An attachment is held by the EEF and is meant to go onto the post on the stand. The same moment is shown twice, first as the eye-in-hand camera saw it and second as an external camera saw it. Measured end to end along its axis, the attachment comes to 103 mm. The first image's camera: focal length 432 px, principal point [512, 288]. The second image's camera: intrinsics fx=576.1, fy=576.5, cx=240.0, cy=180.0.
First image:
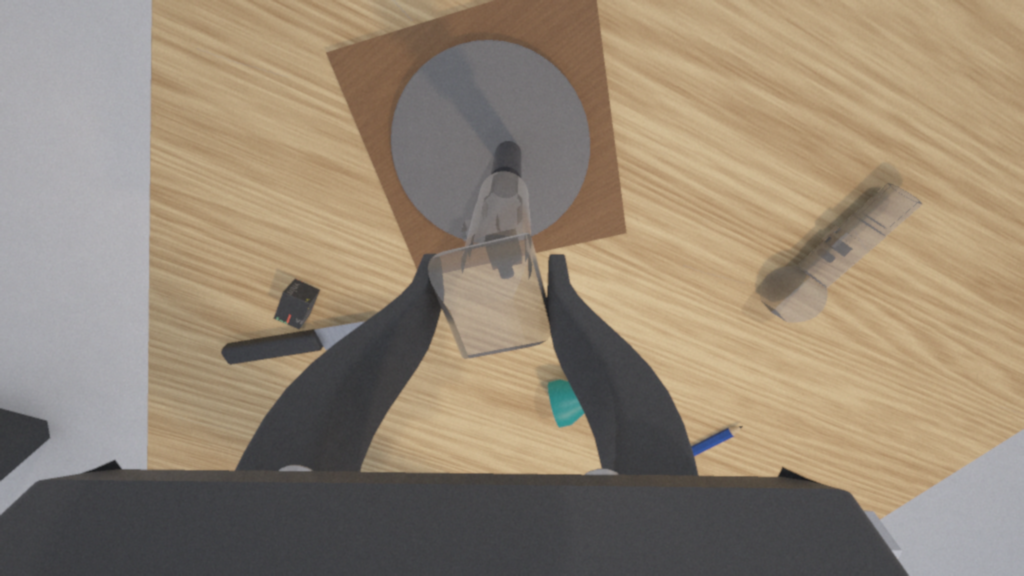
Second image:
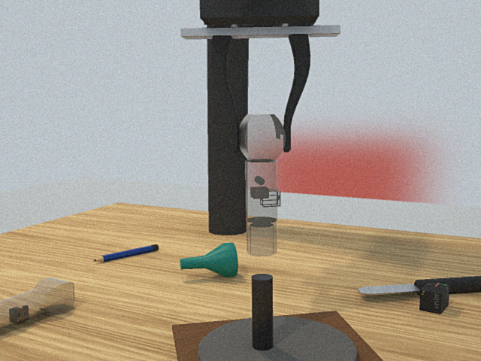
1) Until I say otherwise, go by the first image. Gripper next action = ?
It's lined up and straight, so guide it straight on.
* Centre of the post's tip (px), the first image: [505, 182]
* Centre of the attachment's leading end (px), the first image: [504, 195]
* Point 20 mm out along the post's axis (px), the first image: [504, 196]
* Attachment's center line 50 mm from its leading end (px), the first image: [499, 241]
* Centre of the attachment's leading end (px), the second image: [261, 252]
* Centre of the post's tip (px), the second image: [262, 276]
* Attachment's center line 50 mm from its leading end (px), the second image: [261, 186]
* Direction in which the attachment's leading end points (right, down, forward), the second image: [0.01, 0.99, 0.15]
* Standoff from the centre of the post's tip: 19.0 mm
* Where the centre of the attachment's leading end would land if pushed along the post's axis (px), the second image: [262, 276]
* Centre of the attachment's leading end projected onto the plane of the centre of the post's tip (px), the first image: [505, 182]
